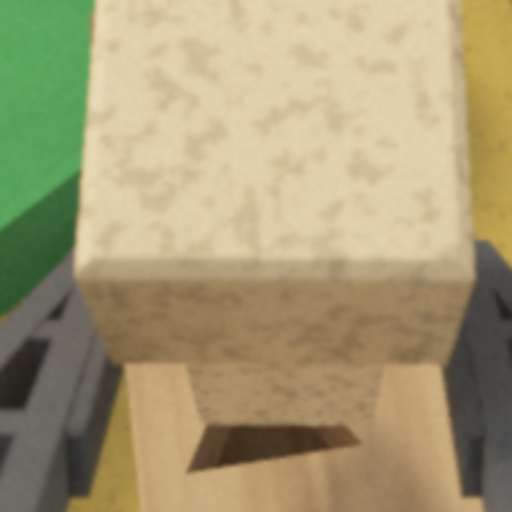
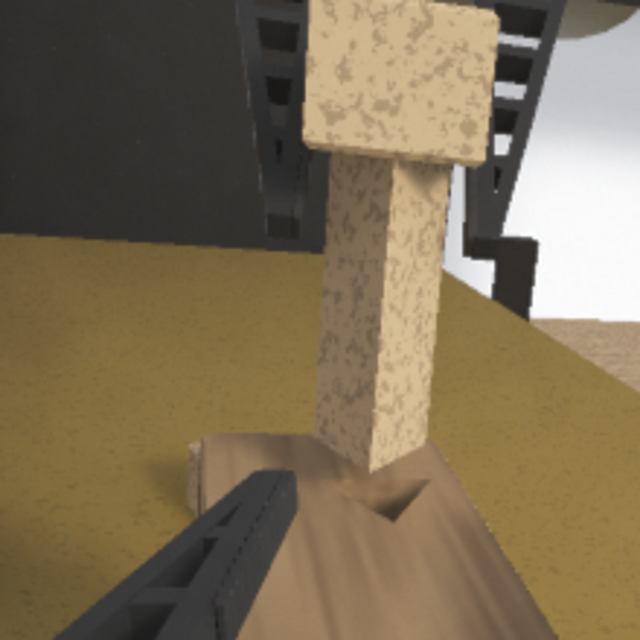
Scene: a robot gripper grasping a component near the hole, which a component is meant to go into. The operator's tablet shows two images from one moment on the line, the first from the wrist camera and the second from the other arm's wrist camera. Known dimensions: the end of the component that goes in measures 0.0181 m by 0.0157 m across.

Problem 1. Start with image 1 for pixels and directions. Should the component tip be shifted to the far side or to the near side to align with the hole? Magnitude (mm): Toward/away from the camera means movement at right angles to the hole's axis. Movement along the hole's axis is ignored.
Near side, 1.0 mm
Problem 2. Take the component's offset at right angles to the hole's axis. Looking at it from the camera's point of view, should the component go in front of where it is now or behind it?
front
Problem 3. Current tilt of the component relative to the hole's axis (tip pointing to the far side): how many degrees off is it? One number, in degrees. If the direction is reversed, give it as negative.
3
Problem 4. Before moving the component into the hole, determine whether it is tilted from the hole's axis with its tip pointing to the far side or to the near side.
Far side
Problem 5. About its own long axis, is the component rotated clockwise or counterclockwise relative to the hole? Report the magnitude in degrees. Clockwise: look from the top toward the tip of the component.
Clockwise, 10 degrees
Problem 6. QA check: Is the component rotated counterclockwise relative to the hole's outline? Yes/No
No
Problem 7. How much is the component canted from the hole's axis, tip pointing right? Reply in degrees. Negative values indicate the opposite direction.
0
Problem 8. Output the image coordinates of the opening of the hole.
(267,409)
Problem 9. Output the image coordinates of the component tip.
(287,376)
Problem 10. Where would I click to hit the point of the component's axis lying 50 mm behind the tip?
(280,190)
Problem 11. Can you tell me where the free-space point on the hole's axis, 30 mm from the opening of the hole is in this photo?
(255,309)
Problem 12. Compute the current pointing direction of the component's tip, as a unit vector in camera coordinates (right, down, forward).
[-0.01, 0.43, 0.90]
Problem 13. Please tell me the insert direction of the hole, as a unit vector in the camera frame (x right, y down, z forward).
[0.00, 0.48, 0.88]
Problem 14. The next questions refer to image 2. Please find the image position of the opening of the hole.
(380,492)
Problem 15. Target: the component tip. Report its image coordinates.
(369,450)
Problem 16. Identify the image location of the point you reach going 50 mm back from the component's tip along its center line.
(395,123)
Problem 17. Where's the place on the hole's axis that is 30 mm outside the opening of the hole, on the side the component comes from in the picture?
(398,311)
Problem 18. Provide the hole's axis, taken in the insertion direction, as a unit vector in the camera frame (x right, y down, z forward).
[-0.13, 0.95, 0.29]
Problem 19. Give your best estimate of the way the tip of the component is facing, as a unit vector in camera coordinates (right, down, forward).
[-0.11, 0.96, 0.24]
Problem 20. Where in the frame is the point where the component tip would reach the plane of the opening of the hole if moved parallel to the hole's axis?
(365,494)
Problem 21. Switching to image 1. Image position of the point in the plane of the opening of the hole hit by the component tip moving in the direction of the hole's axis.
(289,398)
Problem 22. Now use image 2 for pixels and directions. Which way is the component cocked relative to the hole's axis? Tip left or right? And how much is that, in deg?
Right, 1 degree
